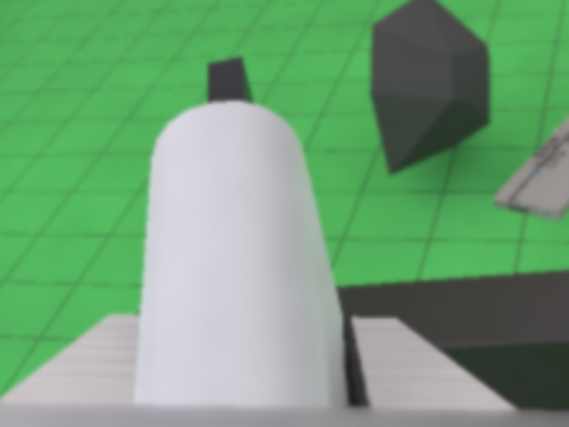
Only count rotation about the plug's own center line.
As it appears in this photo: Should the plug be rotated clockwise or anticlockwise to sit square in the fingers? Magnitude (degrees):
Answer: Clockwise, 11°
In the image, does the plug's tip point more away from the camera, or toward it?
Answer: Away
